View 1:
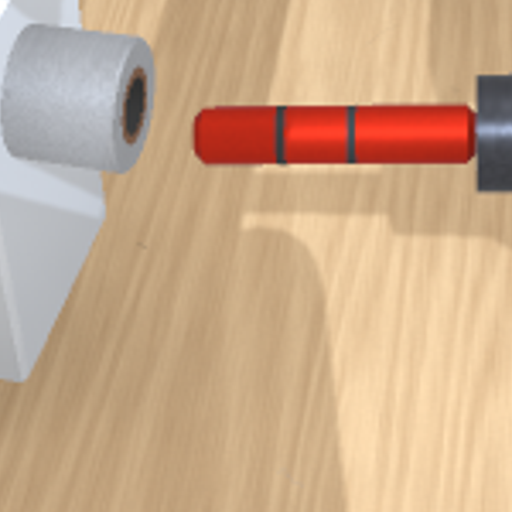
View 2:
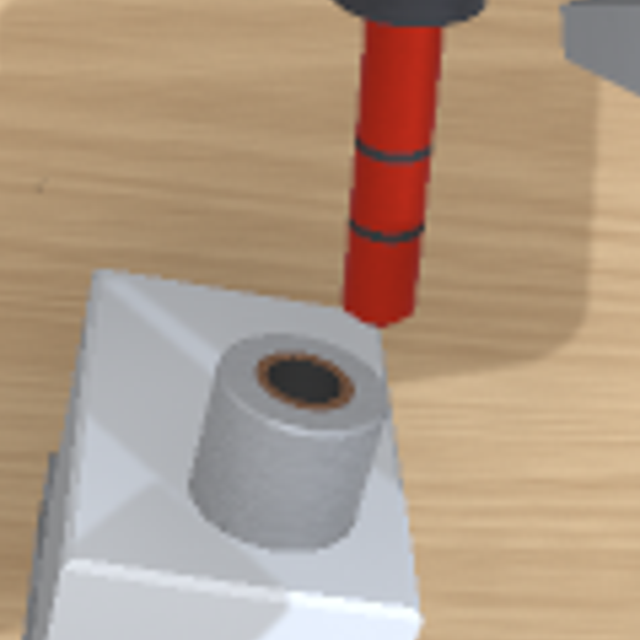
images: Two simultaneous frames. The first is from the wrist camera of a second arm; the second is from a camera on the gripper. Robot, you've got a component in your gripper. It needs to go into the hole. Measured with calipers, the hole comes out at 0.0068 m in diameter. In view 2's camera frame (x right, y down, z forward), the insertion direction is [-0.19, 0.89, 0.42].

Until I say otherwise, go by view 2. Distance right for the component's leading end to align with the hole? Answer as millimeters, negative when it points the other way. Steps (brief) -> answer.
Leading end at [377, 312], hole at [304, 380]
Gap along the axis ≈ 8.6 mm
Pushed straight in, it lands at [354, 393]
Its miss has a component of 51.5 px right
Scale that way ≈ 11.36 px/mm
Offset = 51.5 / 11.36 = 4.5 mm
=> -4.5
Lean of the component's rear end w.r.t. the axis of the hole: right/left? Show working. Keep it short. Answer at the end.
Leading end at [377, 312]
20 mm back along its center line: [397, 106]
If it were straight, that would be at [435, 104]
The difference has a component of 36.4 px left
At about 12.4 px/mm, that's 36.4 / 12.4 = 2.9 mm
Its rear end leans asin(2.9 / 20) = 8° that way, so its leading end points right
=> Left
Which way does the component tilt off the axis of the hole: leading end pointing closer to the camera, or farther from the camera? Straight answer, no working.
Farther
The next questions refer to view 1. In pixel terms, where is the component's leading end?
[196, 135]
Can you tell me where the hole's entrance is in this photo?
[134, 105]
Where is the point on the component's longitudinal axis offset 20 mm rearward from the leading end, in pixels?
[380, 134]
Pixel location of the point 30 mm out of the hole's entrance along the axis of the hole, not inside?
[398, 142]
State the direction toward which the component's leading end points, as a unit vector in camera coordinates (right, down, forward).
[-0.98, 0.00, 0.20]
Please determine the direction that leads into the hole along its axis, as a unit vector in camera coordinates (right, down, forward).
[-0.95, -0.14, 0.28]
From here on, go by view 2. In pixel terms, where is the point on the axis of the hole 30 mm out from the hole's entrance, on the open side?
[384, 75]
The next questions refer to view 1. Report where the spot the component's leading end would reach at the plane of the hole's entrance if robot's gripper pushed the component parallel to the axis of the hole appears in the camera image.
[121, 125]
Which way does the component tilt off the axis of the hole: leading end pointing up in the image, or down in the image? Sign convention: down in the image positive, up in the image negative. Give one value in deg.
+8
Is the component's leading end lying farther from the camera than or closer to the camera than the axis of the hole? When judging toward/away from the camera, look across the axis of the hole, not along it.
Closer
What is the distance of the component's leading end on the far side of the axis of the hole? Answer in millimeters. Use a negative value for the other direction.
-3.9
